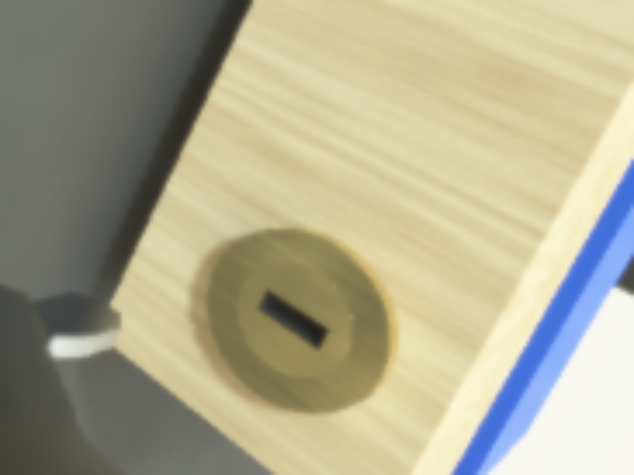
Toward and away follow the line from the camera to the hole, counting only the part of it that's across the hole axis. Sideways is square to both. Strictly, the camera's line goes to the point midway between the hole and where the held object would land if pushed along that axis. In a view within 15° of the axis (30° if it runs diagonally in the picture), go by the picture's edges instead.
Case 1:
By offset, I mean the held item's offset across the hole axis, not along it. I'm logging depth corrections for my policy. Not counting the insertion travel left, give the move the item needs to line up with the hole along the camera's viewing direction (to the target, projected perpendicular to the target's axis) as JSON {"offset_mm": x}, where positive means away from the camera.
{"offset_mm": -10}
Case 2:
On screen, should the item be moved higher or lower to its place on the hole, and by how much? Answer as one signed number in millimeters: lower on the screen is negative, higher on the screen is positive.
-6 mm
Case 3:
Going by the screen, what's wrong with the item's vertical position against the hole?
It's high
